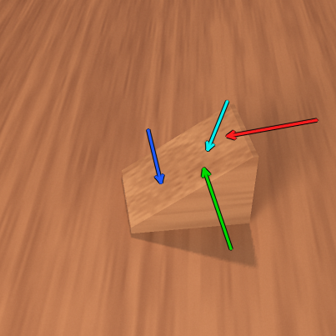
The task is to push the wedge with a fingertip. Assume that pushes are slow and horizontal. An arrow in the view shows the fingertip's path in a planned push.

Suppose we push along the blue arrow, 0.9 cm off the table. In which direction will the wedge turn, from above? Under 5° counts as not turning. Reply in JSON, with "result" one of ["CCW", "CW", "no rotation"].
{"result": "CCW"}
